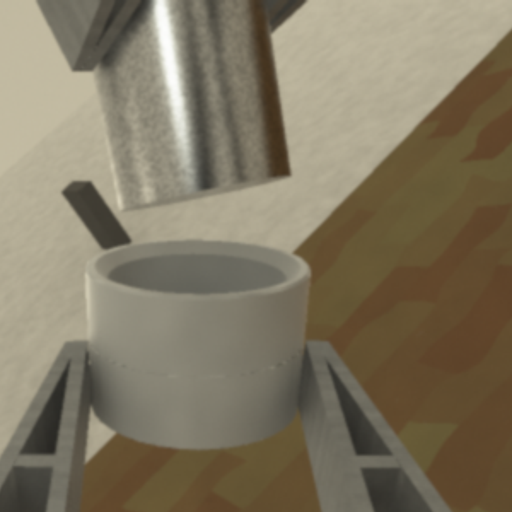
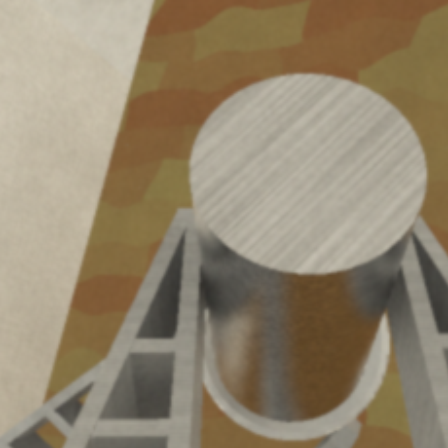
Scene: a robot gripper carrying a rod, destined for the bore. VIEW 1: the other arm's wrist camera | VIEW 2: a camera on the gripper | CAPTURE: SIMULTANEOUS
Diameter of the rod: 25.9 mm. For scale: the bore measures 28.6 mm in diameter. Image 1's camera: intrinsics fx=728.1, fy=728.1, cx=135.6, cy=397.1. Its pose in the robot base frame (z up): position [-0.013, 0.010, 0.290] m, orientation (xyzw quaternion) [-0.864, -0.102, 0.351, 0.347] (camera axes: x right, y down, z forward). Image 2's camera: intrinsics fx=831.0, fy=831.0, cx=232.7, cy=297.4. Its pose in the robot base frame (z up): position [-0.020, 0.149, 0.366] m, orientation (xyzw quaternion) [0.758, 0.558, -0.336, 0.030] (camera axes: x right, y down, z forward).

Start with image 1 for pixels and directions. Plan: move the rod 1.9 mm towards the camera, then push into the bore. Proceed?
Not yet. That move goes the wrong way. Swing the rod's back end 12° right and 12° towards the camera, pivoting on its tip. Move the rod 1.9 mm away from the camera. Then push it straight in.
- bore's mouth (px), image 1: [196, 263]
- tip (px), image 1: [204, 194]
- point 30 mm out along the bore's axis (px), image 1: [202, 55]
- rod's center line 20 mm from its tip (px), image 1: [180, 53]
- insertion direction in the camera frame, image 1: [0.01, 0.90, 0.43]
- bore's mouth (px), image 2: [292, 342]
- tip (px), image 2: [289, 347]
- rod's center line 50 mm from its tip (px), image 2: [305, 189]
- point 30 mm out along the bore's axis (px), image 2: [298, 323]
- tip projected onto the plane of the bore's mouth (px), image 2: [287, 352]
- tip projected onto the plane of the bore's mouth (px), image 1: [202, 266]
